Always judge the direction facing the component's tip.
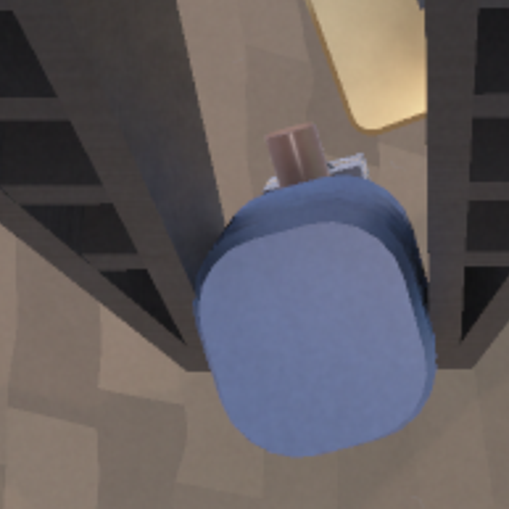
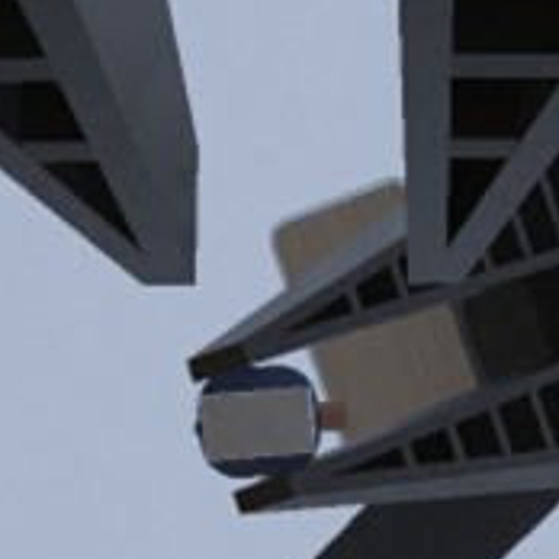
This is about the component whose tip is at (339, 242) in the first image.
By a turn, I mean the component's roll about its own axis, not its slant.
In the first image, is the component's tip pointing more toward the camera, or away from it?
away
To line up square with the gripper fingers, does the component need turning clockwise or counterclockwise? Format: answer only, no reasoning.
counterclockwise
